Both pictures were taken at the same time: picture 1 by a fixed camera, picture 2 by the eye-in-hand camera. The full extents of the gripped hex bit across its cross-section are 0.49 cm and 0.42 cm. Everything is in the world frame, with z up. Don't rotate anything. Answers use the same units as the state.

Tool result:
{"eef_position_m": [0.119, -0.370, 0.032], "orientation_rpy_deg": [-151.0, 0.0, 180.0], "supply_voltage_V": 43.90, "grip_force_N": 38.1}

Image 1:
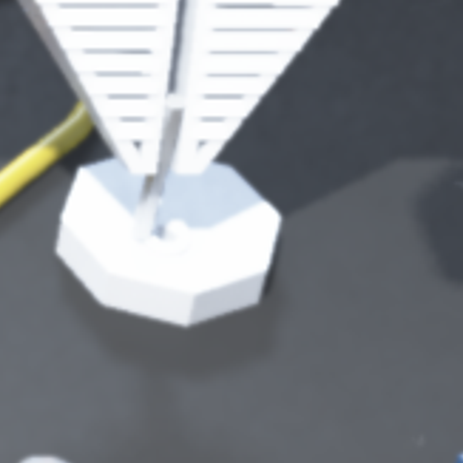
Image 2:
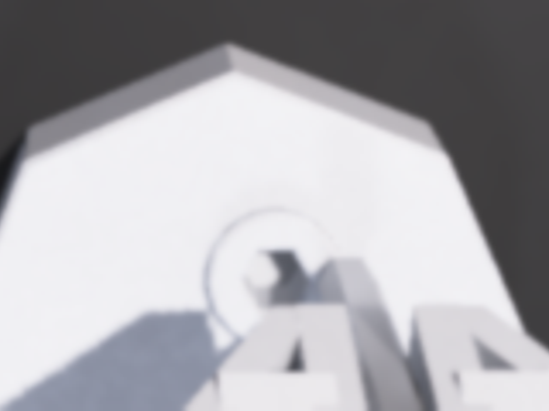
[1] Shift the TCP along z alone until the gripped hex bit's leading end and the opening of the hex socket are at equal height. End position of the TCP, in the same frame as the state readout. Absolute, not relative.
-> [0.119, -0.370, 0.032]
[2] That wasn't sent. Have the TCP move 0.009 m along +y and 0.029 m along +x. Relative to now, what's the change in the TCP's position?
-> [0.029, 0.009, 0.000]
